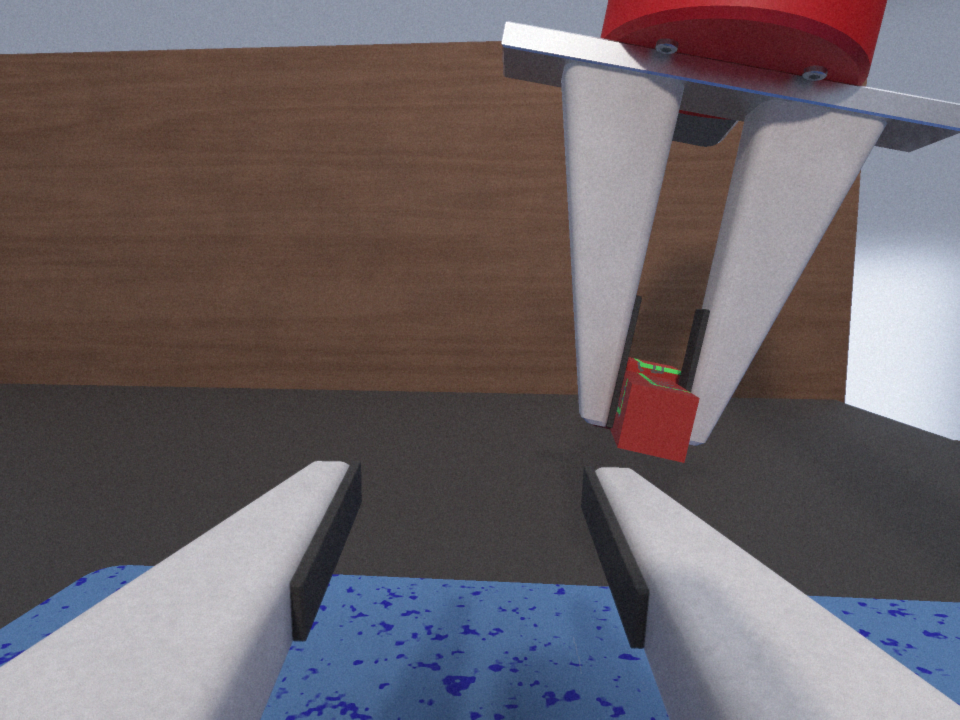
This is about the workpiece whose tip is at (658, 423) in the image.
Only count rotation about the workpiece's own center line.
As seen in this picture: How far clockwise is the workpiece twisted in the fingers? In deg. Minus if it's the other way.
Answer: 0
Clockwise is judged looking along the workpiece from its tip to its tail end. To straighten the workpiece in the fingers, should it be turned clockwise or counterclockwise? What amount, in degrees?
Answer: 0°
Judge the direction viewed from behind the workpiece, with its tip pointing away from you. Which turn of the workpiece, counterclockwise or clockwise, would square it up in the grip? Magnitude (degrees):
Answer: 0°
